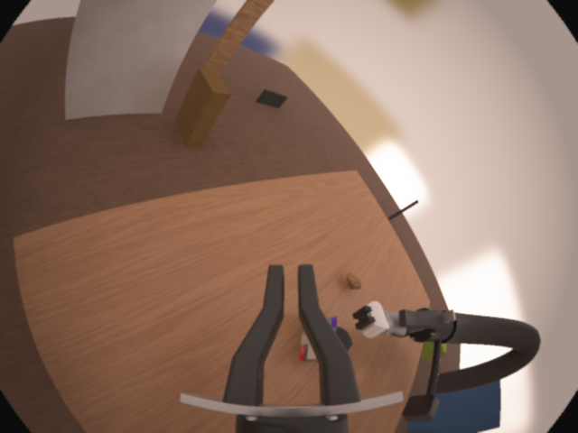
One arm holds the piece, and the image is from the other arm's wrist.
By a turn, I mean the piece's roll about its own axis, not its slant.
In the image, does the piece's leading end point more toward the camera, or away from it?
Toward
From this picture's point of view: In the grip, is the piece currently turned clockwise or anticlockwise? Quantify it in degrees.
Anticlockwise, 18 degrees
